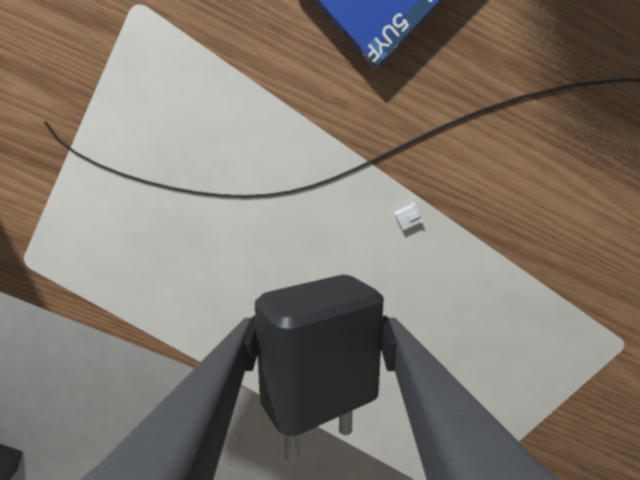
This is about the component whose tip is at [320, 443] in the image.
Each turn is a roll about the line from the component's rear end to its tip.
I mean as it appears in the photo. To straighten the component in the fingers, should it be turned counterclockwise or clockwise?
Clockwise
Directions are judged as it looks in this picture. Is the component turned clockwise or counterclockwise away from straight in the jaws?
Counterclockwise
